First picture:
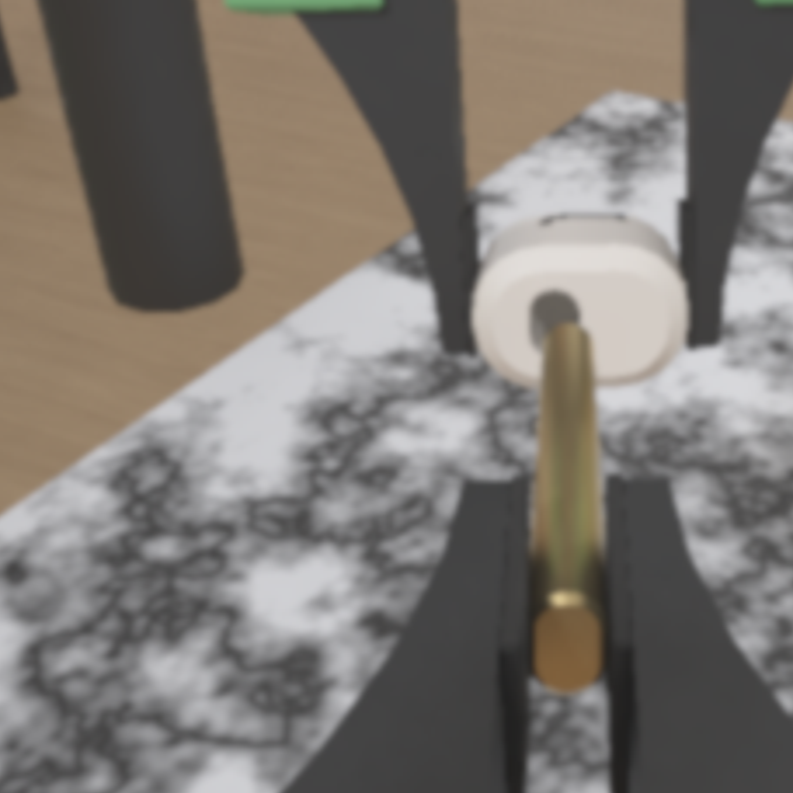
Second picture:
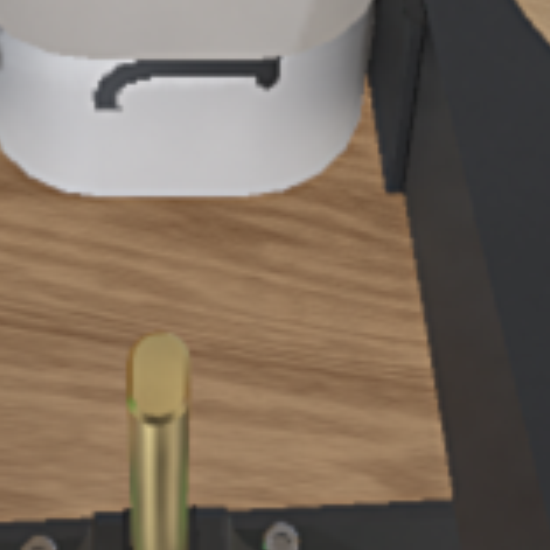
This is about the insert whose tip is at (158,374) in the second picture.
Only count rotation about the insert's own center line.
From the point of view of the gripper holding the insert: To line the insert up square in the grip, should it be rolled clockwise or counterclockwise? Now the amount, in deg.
Clockwise, 1°
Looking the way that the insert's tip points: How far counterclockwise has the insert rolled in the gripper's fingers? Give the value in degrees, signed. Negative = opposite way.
1
